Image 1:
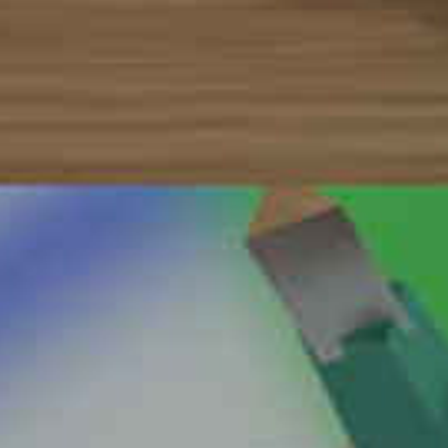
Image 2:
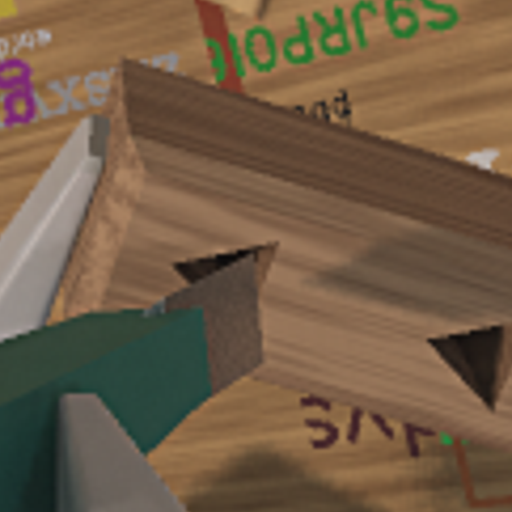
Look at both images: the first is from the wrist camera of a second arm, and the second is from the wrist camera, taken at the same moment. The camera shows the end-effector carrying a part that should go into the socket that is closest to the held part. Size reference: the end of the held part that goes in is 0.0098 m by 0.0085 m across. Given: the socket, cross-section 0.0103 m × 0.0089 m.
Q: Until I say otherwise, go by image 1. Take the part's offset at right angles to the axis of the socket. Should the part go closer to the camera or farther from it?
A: Closer

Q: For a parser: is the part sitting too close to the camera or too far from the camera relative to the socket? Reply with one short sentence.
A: It is too far from the camera.

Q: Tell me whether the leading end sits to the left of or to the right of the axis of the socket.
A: right

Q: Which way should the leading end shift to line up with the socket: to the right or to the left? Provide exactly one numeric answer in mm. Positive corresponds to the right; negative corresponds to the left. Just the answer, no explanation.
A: -1

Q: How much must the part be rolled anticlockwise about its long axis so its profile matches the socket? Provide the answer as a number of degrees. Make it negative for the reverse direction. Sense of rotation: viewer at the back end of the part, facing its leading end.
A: -27
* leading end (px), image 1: [285, 200]
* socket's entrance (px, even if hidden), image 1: [282, 120]
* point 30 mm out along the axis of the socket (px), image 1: [251, 335]
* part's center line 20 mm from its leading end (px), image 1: [359, 321]
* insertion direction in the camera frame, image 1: [0.00, -0.80, -0.60]
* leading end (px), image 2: [230, 307]
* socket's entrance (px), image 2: [230, 282]
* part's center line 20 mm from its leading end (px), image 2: [138, 359]
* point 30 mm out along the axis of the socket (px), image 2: [262, 416]
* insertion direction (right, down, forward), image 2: [0.02, -0.40, 0.91]
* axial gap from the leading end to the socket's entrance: 12 mm
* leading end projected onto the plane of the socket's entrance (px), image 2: [219, 258]
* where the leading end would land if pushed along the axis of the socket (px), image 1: [300, 104]
